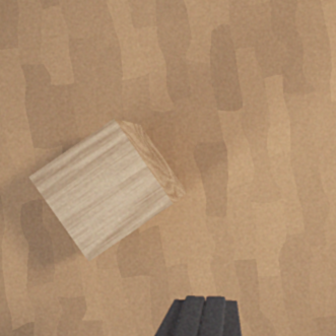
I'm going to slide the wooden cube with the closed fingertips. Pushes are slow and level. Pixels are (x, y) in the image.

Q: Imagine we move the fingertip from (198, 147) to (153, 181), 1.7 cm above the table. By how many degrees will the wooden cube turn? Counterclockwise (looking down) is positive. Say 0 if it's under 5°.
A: -18
